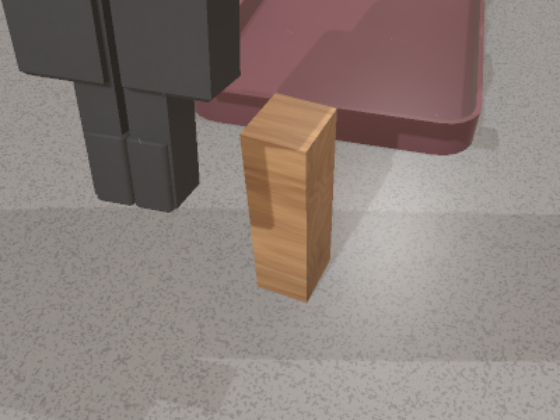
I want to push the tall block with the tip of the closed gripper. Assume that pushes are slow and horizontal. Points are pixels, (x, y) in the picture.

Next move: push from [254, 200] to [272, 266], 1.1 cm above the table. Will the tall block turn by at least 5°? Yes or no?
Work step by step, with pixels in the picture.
In the picture, it goes mostly down.
The center of mass is at [292, 207]. Projected to the push's height, it's at [294, 256].
The push's line passes left of the center of mass.
Pushing down, left of the center of mass, turns it counterclockwise.
Answer: Yes
